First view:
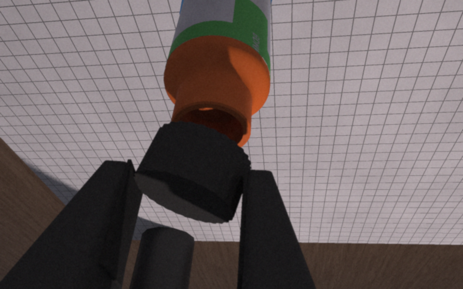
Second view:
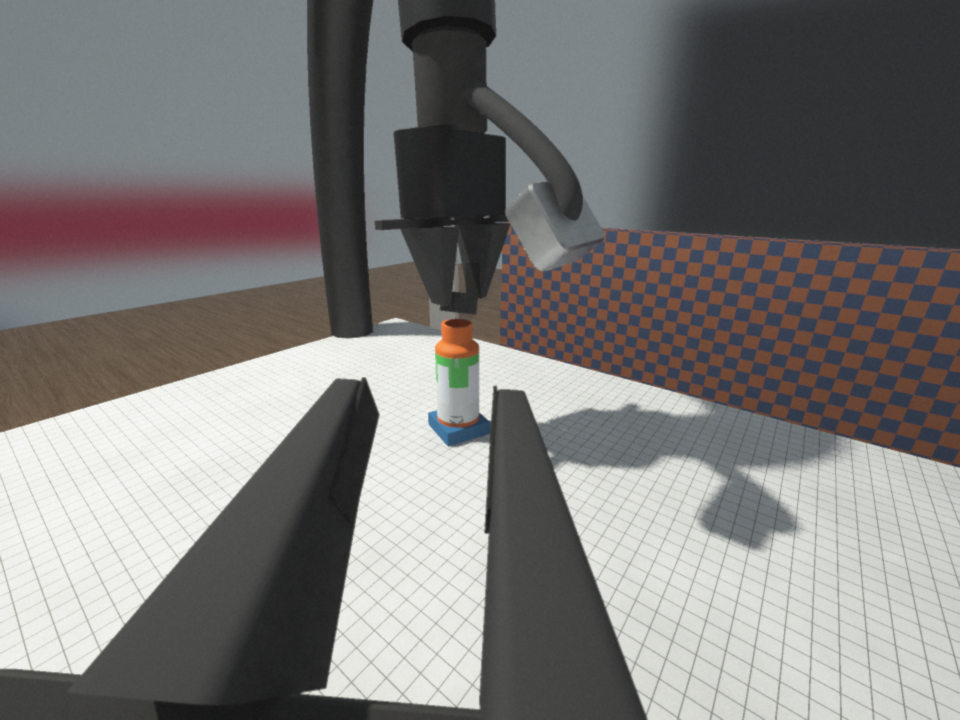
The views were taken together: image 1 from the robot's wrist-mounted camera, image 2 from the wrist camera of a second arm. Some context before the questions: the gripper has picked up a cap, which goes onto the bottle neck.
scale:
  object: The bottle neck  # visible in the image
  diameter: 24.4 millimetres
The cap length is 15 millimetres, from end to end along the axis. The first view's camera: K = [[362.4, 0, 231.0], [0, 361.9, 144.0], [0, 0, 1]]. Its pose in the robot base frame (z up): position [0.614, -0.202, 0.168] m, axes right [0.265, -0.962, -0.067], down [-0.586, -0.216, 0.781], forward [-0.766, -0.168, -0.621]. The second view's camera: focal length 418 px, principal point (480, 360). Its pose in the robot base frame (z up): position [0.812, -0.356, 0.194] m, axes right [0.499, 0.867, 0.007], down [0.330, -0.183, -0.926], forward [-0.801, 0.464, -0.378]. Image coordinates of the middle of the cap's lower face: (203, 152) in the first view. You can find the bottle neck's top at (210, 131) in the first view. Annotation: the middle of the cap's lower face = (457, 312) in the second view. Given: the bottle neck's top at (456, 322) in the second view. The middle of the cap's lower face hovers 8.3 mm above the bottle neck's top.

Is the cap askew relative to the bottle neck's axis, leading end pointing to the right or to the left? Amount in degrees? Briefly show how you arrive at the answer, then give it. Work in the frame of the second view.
Leading end at (457, 312)
10 mm back along its center line: (459, 299)
If it were straight, that would be at (457, 299)
The difference has a component of 1.5 px to the right
At about 1.29 px/mm, that's 1.5 / 1.29 = 1.2 mm
Its rear end leans asin(1.2 / 10) = 7° that way, so its leading end points to the left
Answer: left, 7°
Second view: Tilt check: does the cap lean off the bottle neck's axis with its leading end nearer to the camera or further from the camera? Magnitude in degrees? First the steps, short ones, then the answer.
If it were straight, the cap would be seen about 74° from end-on
It's seen about 89° from end-on
Its rear end leans 89 - 74 = 15° further from the camera, so its leading end points nearer to the camera
Answer: nearer, 15°
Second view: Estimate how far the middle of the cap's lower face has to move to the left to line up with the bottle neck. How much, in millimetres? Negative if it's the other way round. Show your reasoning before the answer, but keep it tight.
Leading end at (457, 312), bottle neck at (456, 322)
Gap along the axis ≈ 8.3 mm
Pushed straight on, it lands at (458, 322)
Its miss has a component of 1.1 px to the right
Scale that way ≈ 1.27 px/mm
Offset = 1.1 / 1.27 = 0.9 mm
Answer: 0.9
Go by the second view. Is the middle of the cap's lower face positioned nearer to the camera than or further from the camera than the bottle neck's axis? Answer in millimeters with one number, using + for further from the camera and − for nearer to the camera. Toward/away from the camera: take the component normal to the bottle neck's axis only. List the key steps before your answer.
The second view: leading end at (457, 312), bottle neck at (456, 322)
The first view: leading end at (203, 152), bottle neck at (210, 131)
Let g be the gap along the axis, d the offset away from the second view's camera, and s the offset to the right in the second view
s ≈ 0.8 mm
In the second view it looks 8.1 mm out along the axis: 0.96 g + 0.29 d = 8.1
In the first view it looks -1.1 mm across the axis (right is positive): -0.57 d - 0.82 s = -1.1
Solving: g = 8.2 mm, d = 0.8 mm
Answer: 0.8
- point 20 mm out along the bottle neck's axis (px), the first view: (202, 187)
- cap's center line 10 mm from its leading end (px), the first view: (190, 182)
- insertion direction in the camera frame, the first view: [0.07, -0.78, 0.62]
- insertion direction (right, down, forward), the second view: [-0.01, 0.93, 0.38]
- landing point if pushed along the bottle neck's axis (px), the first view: (206, 131)
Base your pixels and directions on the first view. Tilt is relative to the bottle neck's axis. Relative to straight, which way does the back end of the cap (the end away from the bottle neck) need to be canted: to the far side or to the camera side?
Camera side
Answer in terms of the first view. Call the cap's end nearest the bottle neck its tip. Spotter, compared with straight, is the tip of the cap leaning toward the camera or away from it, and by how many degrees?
Toward the camera, 9°
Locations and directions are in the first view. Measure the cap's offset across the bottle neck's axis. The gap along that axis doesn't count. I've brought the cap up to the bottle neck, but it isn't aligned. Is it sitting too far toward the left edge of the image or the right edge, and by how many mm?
The left edge, 1.1 mm
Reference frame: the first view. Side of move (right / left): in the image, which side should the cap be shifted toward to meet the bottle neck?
Right
